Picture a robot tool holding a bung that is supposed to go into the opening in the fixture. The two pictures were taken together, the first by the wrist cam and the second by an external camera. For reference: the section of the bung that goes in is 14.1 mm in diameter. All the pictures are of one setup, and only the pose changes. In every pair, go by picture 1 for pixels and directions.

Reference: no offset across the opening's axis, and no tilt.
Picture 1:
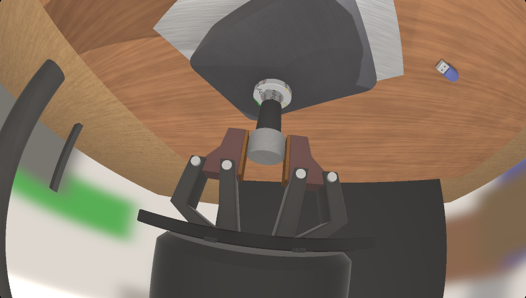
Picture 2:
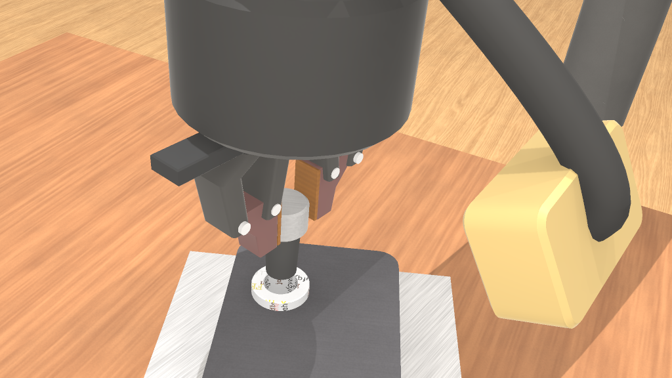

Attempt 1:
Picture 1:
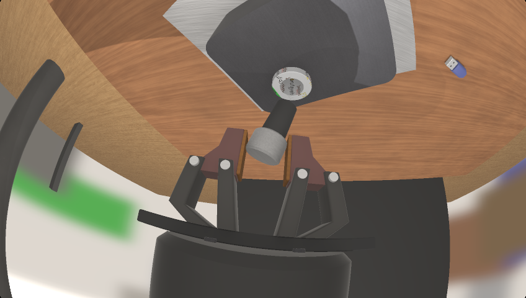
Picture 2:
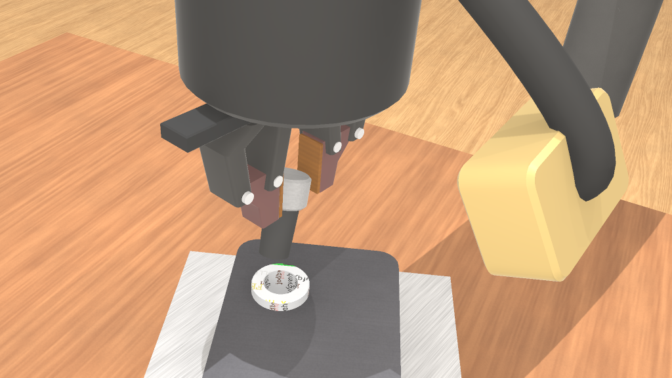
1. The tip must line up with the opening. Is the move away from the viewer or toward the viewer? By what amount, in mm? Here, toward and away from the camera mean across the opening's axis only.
Toward, 5.8 mm
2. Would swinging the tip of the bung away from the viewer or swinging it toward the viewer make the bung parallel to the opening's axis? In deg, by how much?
Away, 5 deg
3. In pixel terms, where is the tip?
(286, 106)
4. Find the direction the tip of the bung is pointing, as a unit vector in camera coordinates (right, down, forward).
[0.43, -0.84, 0.32]

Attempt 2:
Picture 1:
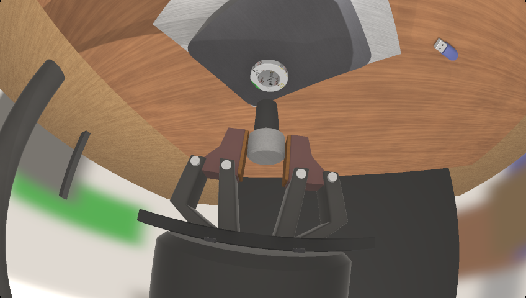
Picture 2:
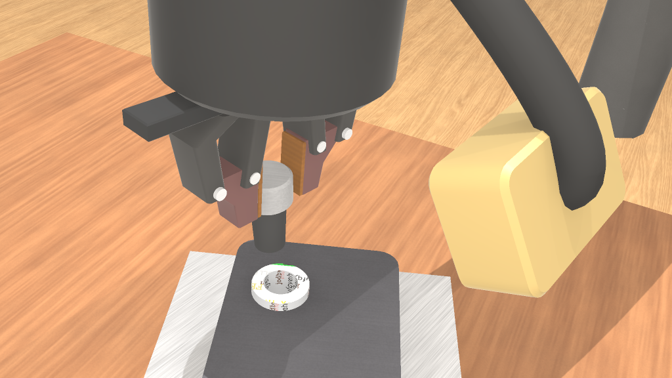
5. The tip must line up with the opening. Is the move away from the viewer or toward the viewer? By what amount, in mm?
Toward, 6.6 mm
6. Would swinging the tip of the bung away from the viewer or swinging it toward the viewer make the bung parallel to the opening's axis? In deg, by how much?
0 deg
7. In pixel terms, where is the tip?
(266, 106)
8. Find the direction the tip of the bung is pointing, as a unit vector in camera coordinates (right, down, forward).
[0.02, -0.88, 0.47]

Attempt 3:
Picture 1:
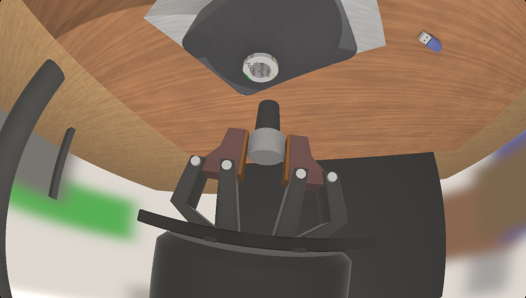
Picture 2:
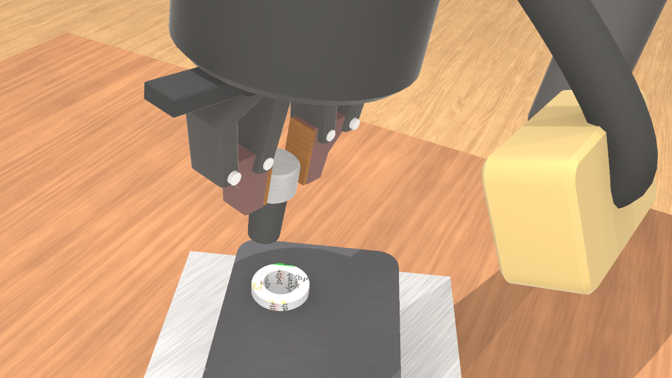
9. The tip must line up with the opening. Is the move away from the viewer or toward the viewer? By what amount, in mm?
Toward, 4.4 mm
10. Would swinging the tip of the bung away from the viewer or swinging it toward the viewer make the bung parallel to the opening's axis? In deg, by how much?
Toward, 5 deg
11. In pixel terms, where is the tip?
(268, 106)
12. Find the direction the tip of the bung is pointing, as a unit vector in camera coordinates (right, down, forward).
[0.06, -0.88, 0.48]
